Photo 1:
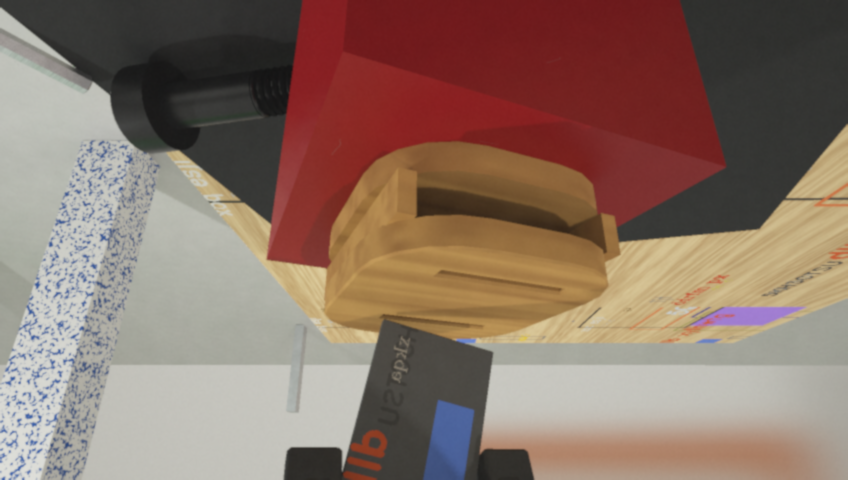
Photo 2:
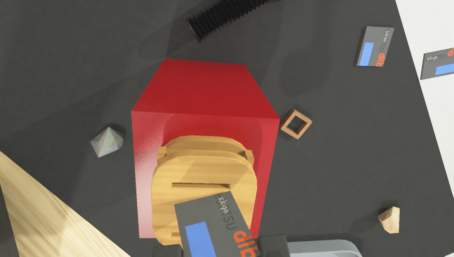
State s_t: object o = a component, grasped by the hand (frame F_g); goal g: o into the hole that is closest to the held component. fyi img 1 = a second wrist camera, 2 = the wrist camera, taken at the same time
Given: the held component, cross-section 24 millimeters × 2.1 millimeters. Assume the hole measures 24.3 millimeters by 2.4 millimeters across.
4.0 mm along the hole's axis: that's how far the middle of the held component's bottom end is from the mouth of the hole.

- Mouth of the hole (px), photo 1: (436, 322)
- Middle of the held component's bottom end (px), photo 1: (438, 336)
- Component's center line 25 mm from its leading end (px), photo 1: (412, 465)
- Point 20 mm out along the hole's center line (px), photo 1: (437, 420)
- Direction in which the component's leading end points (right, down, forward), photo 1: [0.20, -0.84, 0.51]
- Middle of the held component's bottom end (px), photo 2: (203, 198)
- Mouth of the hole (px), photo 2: (200, 186)
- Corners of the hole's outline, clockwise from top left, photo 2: (171, 183), (229, 184), (228, 189), (171, 187)
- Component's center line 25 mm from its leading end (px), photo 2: (220, 249)
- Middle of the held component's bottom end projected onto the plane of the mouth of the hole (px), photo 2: (203, 192)
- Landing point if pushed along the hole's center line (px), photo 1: (438, 318)
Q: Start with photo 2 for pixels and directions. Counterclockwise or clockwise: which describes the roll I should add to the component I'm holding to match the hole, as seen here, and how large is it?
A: Clockwise, 7.5°.
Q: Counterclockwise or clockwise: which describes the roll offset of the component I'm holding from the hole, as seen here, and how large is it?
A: Counterclockwise, 7.5°.
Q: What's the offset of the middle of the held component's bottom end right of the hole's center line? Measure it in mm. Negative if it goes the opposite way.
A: 1
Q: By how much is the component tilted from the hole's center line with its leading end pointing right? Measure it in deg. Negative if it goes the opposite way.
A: -13.3
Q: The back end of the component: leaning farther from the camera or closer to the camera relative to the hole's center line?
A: Farther
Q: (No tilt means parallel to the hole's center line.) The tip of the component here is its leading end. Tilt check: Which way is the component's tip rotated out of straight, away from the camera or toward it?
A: The tip is rotated 2.9° toward the camera.
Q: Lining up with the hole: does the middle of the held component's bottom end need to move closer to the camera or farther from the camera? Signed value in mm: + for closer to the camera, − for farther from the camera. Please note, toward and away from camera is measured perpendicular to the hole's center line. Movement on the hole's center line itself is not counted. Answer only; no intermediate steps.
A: 3
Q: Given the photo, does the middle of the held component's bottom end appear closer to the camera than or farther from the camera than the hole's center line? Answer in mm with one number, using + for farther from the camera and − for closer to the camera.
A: 3
